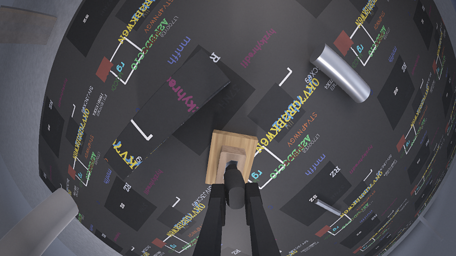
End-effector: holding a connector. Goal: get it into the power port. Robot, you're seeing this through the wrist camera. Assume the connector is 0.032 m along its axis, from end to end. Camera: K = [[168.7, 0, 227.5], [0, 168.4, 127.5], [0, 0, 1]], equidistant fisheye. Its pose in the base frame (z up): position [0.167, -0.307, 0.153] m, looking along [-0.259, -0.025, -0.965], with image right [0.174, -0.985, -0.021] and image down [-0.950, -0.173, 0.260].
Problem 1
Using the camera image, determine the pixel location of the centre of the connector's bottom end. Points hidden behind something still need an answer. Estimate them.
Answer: [230, 175]
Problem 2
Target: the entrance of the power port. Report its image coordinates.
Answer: [230, 171]
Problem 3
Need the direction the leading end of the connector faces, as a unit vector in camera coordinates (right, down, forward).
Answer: [-0.11, -0.25, 0.96]
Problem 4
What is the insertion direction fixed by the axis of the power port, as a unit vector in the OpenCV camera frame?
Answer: [0.02, -0.26, 0.97]
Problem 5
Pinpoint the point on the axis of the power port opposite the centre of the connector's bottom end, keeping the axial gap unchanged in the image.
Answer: [230, 174]
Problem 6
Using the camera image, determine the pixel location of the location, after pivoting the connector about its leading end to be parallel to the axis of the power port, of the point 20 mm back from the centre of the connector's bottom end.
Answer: [230, 189]
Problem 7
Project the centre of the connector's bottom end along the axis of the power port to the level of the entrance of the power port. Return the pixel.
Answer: [231, 172]
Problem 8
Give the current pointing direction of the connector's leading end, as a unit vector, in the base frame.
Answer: [-0.03, 0.13, -0.99]
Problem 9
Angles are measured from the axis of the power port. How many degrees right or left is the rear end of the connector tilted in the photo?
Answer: 8° right.
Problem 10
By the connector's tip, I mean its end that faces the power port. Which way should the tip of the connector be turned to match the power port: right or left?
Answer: Right
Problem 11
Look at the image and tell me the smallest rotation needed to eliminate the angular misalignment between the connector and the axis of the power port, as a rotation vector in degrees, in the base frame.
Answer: [-7, -2, 0]
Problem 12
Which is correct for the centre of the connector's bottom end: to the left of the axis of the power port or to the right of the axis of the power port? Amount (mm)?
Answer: 0.8 mm right
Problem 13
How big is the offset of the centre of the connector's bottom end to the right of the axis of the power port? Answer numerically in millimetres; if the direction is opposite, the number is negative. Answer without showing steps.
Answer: 0.8
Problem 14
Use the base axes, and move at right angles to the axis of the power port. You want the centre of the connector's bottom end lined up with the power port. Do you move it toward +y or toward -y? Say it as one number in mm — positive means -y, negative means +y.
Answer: -0.9
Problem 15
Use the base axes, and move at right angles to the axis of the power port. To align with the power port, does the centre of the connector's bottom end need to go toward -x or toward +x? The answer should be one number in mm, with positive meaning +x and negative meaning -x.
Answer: 0.5
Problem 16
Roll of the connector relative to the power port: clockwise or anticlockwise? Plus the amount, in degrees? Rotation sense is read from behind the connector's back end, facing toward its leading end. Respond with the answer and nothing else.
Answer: 12° anticlockwise
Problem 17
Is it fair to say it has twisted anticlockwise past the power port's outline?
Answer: Yes
